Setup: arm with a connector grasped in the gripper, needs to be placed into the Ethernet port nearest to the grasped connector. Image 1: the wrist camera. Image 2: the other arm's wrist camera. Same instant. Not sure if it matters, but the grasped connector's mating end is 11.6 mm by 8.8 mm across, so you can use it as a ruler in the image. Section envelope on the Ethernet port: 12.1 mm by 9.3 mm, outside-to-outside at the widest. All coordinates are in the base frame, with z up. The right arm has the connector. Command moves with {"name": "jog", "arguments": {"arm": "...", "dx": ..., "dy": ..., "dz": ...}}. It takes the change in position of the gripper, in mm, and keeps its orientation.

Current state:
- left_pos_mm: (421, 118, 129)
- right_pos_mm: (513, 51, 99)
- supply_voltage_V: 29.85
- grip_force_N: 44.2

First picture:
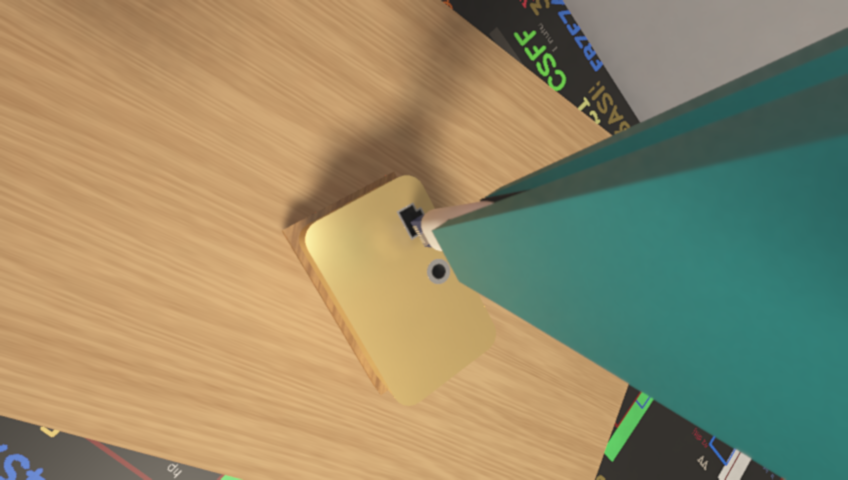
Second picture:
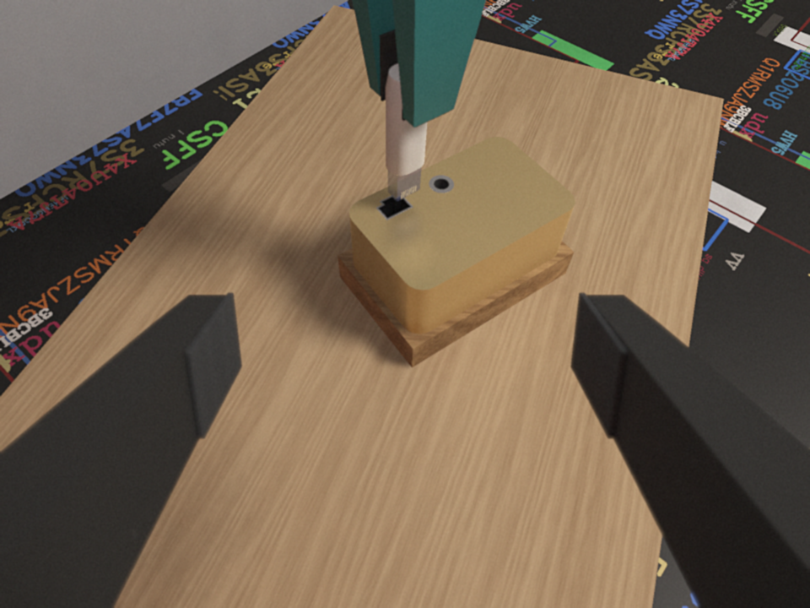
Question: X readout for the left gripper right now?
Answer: 421

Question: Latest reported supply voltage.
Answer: 29.85 V

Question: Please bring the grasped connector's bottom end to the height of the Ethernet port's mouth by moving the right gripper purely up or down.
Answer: {"name": "jog", "arguments": {"arm": "right", "dx": 0, "dy": 0, "dz": -7}}

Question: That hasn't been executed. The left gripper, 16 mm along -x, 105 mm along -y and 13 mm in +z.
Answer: {"name": "jog", "arguments": {"arm": "left", "dx": -16, "dy": -105, "dz": 13}}
